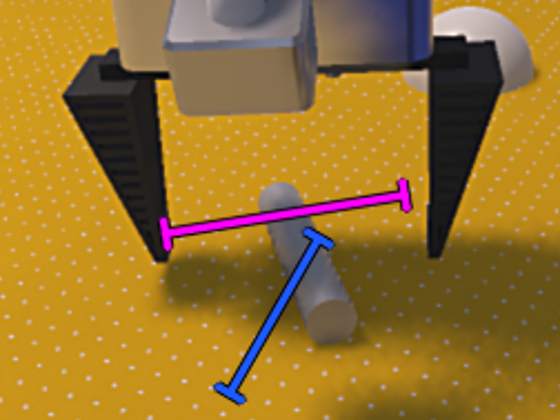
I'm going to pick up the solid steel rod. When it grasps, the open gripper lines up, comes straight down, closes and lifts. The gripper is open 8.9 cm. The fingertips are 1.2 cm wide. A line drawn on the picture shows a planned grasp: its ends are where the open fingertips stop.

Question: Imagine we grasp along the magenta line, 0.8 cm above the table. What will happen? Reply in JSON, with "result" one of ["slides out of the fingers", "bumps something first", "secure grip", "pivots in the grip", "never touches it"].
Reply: {"result": "secure grip"}
